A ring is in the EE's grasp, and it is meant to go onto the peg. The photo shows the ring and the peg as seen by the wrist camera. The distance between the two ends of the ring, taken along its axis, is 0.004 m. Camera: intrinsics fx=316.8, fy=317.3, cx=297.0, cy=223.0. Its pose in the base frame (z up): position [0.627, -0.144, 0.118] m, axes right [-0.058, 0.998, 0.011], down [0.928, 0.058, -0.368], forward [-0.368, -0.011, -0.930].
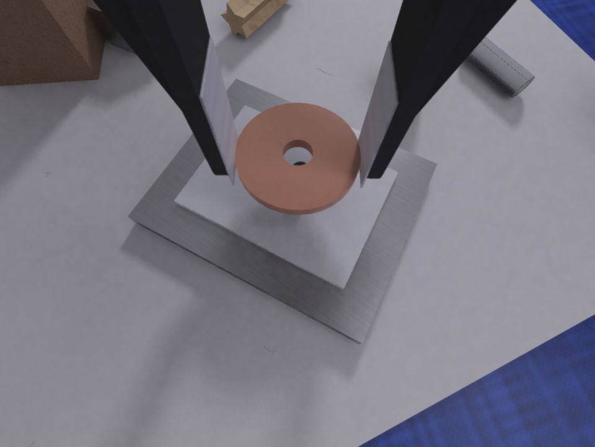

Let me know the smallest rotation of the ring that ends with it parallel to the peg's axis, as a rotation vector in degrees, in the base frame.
[0, 0, 0]

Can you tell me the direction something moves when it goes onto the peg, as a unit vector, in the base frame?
[0.00, 0.00, -1.00]

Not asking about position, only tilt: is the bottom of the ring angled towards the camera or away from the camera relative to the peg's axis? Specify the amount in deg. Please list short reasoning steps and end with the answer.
If it were straight, the ring would be seen about 33° from end-on
It's seen about 33° from end-on
Its top leans 33 - 33 = 0°
Answer: 0°

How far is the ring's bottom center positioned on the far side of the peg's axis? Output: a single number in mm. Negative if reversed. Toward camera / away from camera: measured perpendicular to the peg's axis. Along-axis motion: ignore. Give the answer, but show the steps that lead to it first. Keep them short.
Bottom at (297, 159), peg at (300, 168)
Gap along the axis ≈ 0.4 mm
Pushed straight on, it lands at (297, 159)
Its miss has a component of 8.2 px away from the camera
Scale that way ≈ 2.48 px/mm
Offset = 8.2 / 2.48 = 3.3 mm
Answer: 3.3

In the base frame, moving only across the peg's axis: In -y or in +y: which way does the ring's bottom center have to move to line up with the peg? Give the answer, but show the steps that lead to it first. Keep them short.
Move right ≈ 1.0 mm, along [-0.03, 1.00, 0.00]
Move away from the camera ≈ -3.3 mm, along [-1.00, -0.03, 0.00]
y: 1.0 × 1.0 + -3.3 × -0.03 = 1.1 mm
Answer: +y

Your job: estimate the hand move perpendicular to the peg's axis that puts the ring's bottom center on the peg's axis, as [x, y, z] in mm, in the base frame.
[3.3, 1.1, 0.0]
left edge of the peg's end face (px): (291, 168)
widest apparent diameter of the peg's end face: 18 px
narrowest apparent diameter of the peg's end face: 15 px
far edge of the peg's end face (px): (300, 160)
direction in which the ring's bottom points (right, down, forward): [-0.01, 0.37, 0.93]
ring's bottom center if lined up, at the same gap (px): (300, 167)
